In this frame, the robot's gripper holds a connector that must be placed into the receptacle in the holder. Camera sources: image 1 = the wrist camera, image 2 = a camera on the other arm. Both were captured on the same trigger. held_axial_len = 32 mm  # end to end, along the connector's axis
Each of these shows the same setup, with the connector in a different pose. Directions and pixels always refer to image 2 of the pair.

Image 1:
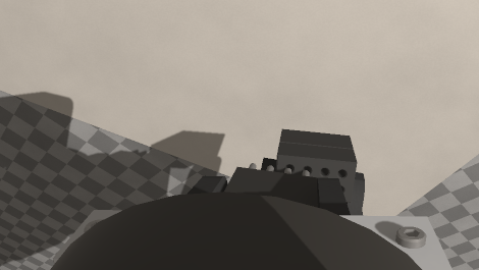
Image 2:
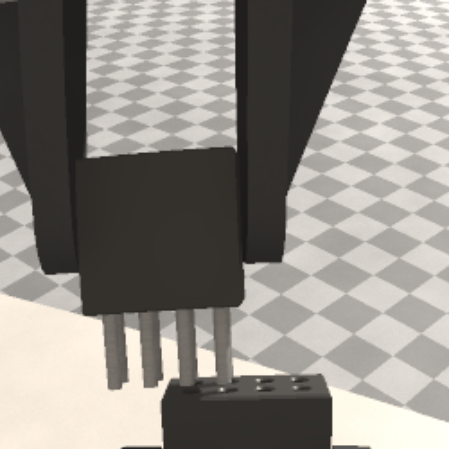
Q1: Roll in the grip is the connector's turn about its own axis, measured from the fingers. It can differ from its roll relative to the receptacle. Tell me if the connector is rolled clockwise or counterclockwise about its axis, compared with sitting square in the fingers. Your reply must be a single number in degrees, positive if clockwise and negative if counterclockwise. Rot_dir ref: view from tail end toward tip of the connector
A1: 7
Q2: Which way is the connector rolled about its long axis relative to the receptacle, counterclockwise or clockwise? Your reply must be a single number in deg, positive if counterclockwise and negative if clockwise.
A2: -2
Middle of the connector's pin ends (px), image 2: [171, 382]
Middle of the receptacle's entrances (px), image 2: [246, 385]
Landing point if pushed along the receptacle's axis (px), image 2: [171, 388]

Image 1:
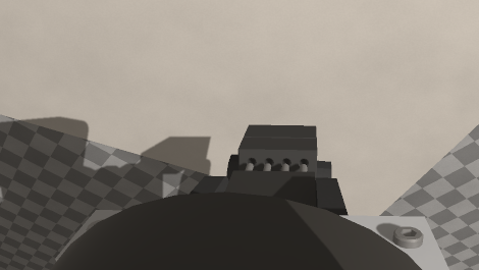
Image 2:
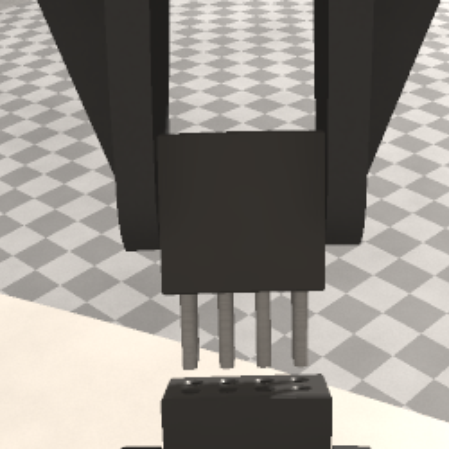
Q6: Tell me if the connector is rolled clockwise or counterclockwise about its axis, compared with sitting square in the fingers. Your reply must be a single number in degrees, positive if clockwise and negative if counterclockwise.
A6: 0
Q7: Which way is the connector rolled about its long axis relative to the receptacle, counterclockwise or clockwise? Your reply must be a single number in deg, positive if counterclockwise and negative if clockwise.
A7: 0
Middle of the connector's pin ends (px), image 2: [245, 362]
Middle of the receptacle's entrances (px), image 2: [246, 385]
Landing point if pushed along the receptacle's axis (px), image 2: [246, 385]

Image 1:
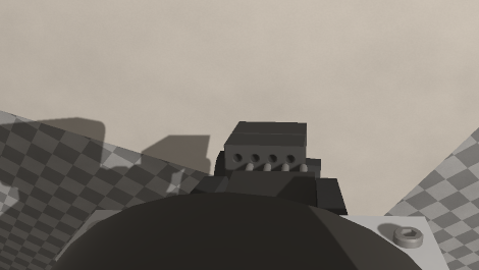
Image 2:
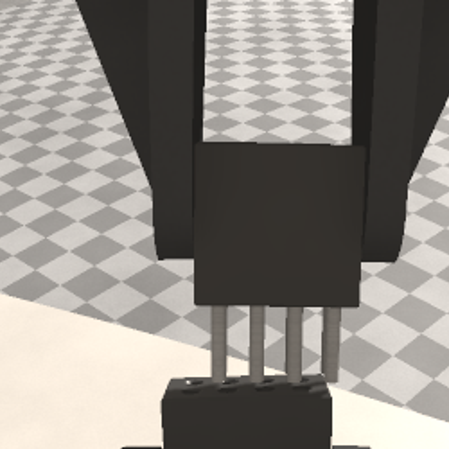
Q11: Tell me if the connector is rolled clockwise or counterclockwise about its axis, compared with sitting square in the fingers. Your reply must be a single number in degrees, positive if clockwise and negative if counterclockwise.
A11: 0
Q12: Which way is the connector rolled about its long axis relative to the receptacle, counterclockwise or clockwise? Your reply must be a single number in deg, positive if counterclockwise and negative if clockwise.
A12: 0
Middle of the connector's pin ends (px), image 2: [274, 376]
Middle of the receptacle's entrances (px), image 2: [246, 385]
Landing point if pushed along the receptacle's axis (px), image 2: [274, 387]

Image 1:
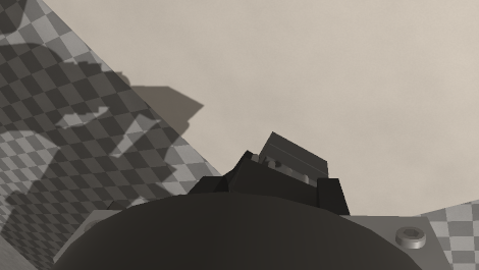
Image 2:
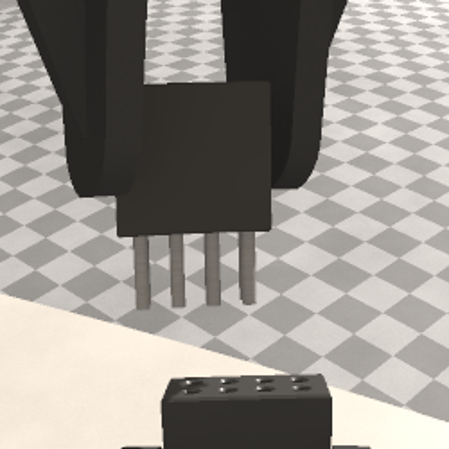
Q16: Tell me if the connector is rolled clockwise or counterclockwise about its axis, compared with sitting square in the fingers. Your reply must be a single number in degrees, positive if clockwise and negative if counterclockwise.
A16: 24
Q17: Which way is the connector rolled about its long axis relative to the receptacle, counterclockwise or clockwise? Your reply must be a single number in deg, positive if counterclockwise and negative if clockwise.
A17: 5
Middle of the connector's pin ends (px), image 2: [195, 303]
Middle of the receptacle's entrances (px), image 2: [246, 385]
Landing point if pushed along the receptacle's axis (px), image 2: [198, 376]
